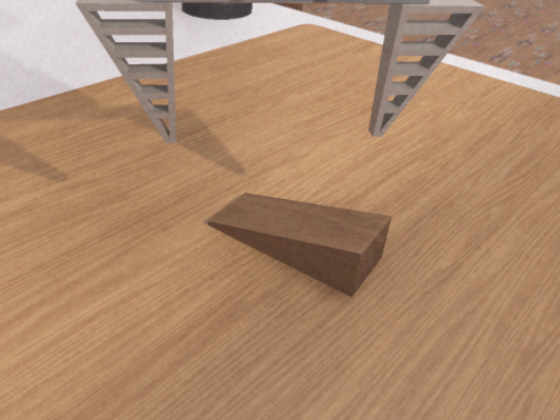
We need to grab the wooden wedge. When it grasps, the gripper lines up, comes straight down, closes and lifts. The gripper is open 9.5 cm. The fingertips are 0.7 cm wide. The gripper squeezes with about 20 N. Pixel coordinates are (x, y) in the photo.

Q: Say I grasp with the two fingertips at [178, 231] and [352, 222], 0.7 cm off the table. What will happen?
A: It slips out of the fingers as they lift.
